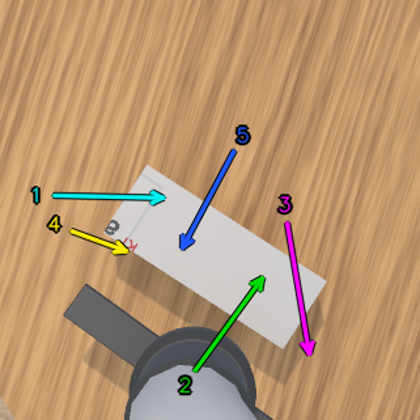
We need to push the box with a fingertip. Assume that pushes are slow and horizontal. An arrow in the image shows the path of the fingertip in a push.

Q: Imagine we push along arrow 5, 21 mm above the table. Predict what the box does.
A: It slides, and turns counterclockwise by about 25° (seen from above).
